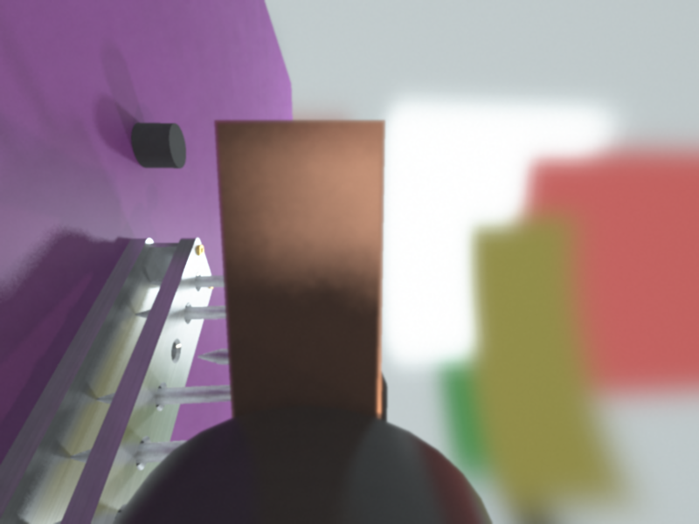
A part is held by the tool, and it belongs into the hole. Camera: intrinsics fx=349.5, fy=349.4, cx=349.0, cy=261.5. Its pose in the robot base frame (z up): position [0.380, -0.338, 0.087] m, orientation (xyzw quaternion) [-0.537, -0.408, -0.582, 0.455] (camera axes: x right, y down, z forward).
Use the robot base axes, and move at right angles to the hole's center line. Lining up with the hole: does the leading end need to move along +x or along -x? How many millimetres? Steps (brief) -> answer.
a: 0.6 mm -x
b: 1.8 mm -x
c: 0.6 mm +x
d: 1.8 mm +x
Move down in the image ≈ -2.5 mm, along [0.88, -0.48, 0.00]
Move farther from the camera ≈ 8.4 mm, along [0.48, 0.88, 0.00]
x: -2.5 × 0.88 + 8.4 × 0.48 = 1.8 mm
=> d
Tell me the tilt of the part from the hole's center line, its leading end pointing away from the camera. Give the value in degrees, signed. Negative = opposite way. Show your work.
Leading end at [198, 356]
10 mm back along its center line: [224, 356]
If it were straight, that would be at [225, 355]
The difference has a component of 0.6 px closer to the camera
At about 0.68 px/mm, that's 0.6 / 0.68 = 0.9 mm
Its tail end leans asin(0.9 / 10) = 5° that way, so its leading end points farther from the camera
=> 5
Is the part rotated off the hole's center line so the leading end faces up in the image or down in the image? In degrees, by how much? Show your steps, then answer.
Leading end at [198, 356]
10 mm back along its center line: [224, 356]
If it were straight, that would be at [225, 355]
The difference has a component of 0.9 px down in the image
At about 2.71 px/mm, that's 0.9 / 2.71 = 0.3 mm
Its tail end leans asin(0.3 / 10) = 2° that way, so its leading end points up in the image
=> 2 degrees up
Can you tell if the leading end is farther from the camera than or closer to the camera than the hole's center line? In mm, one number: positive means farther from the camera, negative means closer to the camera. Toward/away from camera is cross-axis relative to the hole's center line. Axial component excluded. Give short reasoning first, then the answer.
Leading end at [198, 356], hole at [176, 350]
Gap along the axis ≈ 11.5 mm
Pushed straight in, it lands at [167, 357]
Its miss has a component of 8.8 px closer to the camera
Scale that way ≈ 1.04 px/mm
Offset = 8.8 / 1.04 = 8.5 mm
=> -8.5
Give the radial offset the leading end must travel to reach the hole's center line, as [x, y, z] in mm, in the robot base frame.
[1.8, 8.6, 0.0]
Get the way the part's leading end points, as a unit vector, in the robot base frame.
[0.01, 0.10, -1.00]
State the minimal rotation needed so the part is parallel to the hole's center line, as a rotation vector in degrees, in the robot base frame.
[-6, 1, 0]
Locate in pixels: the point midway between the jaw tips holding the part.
[333, 350]
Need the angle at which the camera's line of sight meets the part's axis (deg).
67
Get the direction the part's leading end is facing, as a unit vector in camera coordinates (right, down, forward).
[-1.00, 0.00, 0.01]
